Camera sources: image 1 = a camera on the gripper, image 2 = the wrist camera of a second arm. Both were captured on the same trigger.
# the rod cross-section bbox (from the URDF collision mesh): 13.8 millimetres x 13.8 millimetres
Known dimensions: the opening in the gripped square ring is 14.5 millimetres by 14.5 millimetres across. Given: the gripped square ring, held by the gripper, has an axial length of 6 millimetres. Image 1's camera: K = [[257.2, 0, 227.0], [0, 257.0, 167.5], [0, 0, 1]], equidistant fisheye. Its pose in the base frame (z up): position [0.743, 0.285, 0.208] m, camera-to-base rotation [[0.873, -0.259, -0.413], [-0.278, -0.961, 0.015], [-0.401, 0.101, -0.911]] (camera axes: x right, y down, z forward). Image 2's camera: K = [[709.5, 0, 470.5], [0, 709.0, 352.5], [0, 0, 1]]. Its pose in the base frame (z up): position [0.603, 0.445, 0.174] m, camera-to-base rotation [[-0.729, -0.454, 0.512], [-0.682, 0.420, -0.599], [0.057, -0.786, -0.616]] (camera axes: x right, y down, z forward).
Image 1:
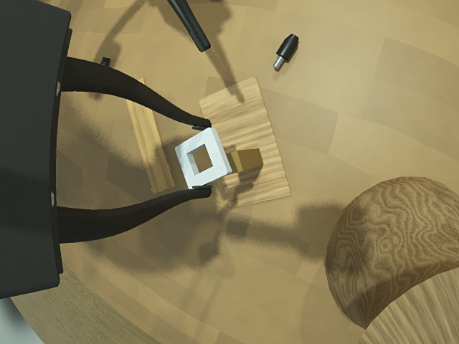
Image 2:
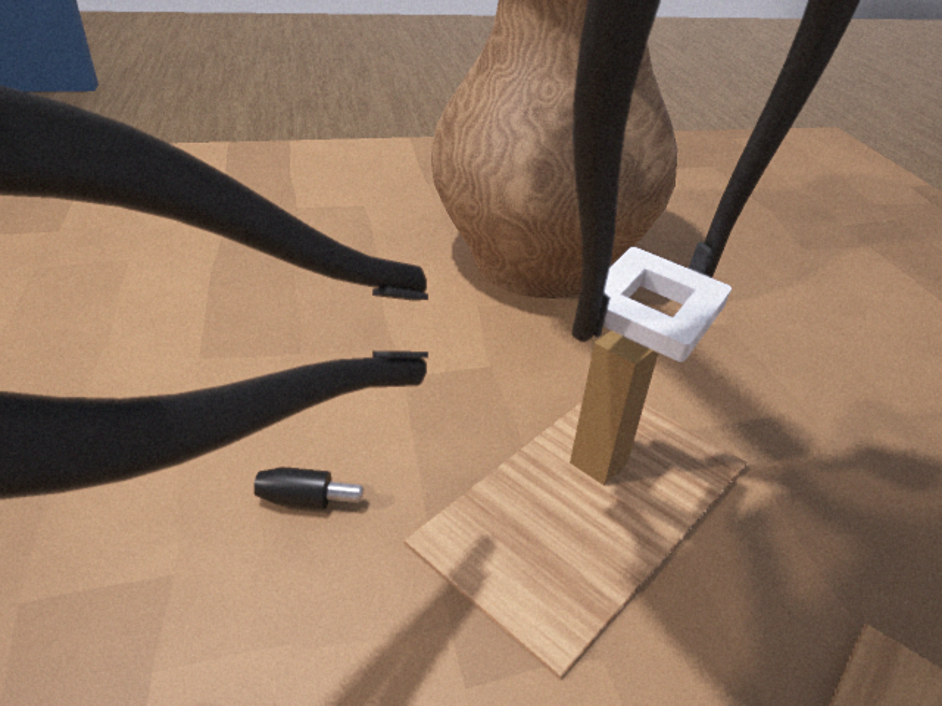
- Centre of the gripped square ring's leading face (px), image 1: (204, 159)
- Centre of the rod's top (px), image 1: (230, 163)
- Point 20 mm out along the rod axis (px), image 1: (217, 166)
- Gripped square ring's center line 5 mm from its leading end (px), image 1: (200, 159)
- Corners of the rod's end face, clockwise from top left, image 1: (218, 156), (237, 150), (242, 170), (224, 176)
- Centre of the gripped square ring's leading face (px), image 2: (653, 310)
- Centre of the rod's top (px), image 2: (627, 343)
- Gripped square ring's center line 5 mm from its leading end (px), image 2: (657, 295)
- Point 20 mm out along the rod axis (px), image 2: (642, 284)
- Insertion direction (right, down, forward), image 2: [-0.06, 0.79, 0.62]
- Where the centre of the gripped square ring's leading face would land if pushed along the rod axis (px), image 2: (638, 365)
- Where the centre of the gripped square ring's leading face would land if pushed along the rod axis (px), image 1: (218, 157)

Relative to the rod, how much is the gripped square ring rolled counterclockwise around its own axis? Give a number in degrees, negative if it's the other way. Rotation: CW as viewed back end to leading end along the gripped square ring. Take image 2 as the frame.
8

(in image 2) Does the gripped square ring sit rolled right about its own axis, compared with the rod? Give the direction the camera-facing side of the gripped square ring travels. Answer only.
Yes

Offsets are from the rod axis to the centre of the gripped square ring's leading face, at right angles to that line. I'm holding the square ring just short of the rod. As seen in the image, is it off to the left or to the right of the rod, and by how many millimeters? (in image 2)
To the right, 4 mm

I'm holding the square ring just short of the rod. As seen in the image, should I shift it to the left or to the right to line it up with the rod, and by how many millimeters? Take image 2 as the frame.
To the left, 4 mm

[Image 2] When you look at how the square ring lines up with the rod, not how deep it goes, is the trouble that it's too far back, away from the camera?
No

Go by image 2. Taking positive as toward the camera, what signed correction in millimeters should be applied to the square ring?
-9 mm

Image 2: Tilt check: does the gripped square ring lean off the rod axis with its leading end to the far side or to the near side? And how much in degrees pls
Far side, 5°

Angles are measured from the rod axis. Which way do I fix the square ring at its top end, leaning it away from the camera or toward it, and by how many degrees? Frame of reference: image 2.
Away from the camera, 5°

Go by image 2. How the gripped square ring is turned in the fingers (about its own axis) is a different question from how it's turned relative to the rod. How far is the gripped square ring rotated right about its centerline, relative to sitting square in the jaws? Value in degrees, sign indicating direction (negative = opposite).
22

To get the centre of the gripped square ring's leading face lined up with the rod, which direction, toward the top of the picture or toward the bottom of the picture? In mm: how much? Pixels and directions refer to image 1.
Down, 5 mm

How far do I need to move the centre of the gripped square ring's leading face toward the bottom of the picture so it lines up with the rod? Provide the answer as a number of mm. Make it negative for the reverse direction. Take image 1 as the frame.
5
